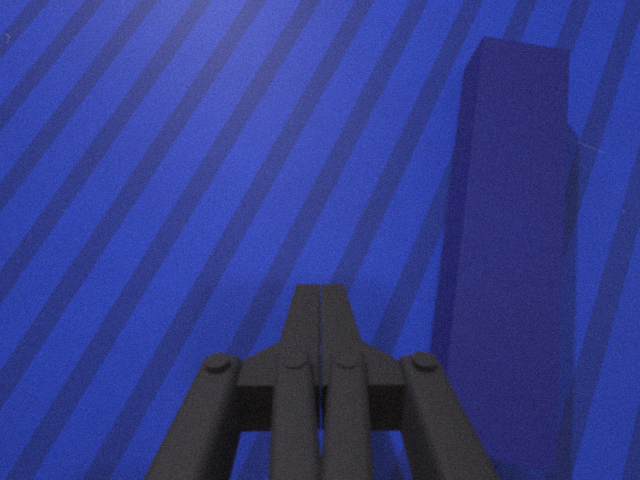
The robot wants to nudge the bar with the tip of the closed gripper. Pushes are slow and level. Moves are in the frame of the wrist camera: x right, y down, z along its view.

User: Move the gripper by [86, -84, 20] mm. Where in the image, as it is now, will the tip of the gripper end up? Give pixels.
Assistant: [546, 68]

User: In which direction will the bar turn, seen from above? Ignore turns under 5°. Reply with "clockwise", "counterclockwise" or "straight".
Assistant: clockwise

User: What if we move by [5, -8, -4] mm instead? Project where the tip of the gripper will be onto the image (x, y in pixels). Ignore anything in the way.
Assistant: [338, 275]
